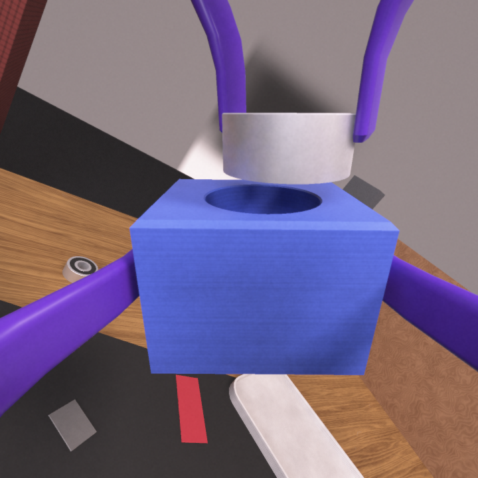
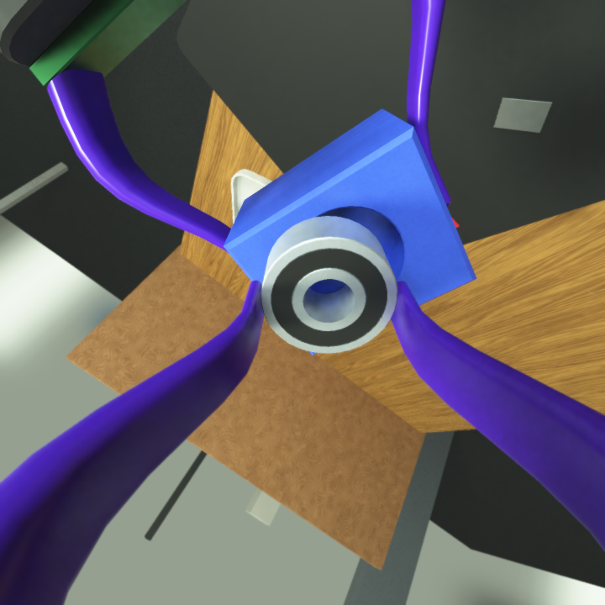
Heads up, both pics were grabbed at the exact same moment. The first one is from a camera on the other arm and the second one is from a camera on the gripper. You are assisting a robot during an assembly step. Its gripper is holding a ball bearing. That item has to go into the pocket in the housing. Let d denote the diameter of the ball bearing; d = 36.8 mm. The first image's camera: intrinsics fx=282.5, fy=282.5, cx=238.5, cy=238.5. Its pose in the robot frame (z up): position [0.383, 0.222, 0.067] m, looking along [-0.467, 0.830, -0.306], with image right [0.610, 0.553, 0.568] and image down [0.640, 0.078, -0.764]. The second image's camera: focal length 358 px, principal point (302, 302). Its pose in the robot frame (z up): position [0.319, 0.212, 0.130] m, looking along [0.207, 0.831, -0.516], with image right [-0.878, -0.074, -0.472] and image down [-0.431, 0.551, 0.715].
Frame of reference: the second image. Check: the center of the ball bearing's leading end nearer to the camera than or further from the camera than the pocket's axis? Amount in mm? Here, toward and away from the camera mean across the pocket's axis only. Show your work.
The second image: leading end at (326, 274), pocket at (347, 262)
The first image: leading end at (284, 170), pocket at (262, 196)
Let g be the gap along the axis, d the offset away from the second image's camera, and s the offset to the right in the second image
s ≈ -7.3 mm
In the second image it looks 2.0 mm out along the axis: 0.47 g + 0.88 d + 0.06 s = 2.0
In the first image it looks 7.9 mm out along the axis: 0.97 g + 0.23 d + 0.07 s = 7.9
Solving: g = 9.2 mm, d = -2.1 mm
Answer: Nearer, 2.1 mm

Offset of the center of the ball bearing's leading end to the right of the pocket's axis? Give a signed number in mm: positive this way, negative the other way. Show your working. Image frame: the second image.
Leading end at (326, 274), pocket at (347, 262)
Gap along the axis ≈ 9.2 mm
Pushed straight in, it lands at (325, 260)
Its miss has a component of 22.3 px to the left
Scale that way ≈ 3.07 px/mm
Offset = 22.3 / 3.07 = 7.3 mm
Answer: -7.3

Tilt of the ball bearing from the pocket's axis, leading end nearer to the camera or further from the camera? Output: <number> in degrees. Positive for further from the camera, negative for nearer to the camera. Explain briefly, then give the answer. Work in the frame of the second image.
Leading end at (326, 274)
10 mm back along its center line: (327, 291)
If it were straight, that would be at (328, 291)
The difference has a component of 0.6 px nearer to the camera
At about 3.0 px/mm, that's 0.6 / 3.0 = 0.2 mm
Its rear end leans asin(0.2 / 10) = 1° that way, so its leading end points further from the camera
Answer: 1

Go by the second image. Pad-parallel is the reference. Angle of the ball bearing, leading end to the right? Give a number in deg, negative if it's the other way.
0
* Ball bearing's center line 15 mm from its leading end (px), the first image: (288, 115)
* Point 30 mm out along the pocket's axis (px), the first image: (266, 93)
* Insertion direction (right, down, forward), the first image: [-0.01, 0.92, 0.39]
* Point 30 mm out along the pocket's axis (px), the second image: (359, 316)
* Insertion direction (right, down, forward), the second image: [0.01, -0.55, 0.83]
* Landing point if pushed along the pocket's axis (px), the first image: (282, 200)

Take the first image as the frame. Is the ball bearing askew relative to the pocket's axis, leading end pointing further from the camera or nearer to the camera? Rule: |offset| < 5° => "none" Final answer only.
none
